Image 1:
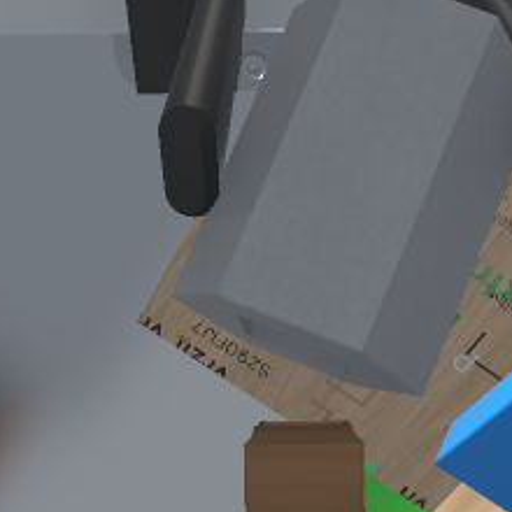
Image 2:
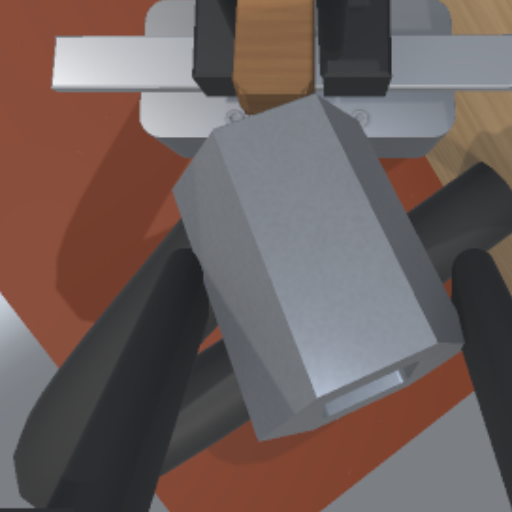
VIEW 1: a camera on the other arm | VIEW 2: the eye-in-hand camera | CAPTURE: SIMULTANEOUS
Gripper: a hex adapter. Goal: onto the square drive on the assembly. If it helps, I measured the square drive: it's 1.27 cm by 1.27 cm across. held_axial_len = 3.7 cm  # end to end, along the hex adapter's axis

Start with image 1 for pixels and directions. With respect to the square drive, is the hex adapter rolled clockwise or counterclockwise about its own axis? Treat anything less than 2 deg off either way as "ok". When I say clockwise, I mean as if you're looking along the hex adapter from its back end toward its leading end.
Clockwise

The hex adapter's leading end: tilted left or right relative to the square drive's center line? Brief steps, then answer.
Leading end at (294,346)
30 mm back along its center line: (393,109)
If it were straight, that would be at (289,79)
The difference has a component of 104.1 px right
At about 8.76 px/mm, that's 104.1 / 8.76 = 11.9 mm
Its back end leans asin(11.9 / 30) = 23° that way, so its leading end points left
Answer: Left

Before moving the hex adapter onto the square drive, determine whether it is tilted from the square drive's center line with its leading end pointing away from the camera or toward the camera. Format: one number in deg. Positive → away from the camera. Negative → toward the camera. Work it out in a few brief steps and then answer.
If it were straight, the hex adapter would be seen about 92° from end-on
It's seen about 98° from end-on
Its back end leans 98 - 92 = 6° away from the camera, so its leading end points toward the camera
Answer: -6
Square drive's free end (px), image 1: (303,422)
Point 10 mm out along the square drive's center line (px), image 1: (301,333)
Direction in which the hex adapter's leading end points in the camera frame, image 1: [-0.38, 0.92, -0.09]
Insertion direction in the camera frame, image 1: [0.02, 1.00, 0.02]
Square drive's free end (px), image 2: (274,105)
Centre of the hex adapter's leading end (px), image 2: (267,152)
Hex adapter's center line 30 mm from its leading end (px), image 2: (346,337)
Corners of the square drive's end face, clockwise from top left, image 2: (239,92), (306,92), (308,116), (245,117)
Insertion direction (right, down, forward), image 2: [0.00, -0.90, 0.43]
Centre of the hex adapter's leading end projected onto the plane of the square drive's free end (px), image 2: (269,101)
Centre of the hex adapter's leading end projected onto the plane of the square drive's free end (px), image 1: (296,422)

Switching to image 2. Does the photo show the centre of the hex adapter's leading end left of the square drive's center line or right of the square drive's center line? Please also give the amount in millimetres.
Left, 0.9 mm

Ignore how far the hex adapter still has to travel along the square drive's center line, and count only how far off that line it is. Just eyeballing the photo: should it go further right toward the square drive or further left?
It should go further right.

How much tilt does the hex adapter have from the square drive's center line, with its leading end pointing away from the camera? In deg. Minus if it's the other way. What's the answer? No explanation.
+9
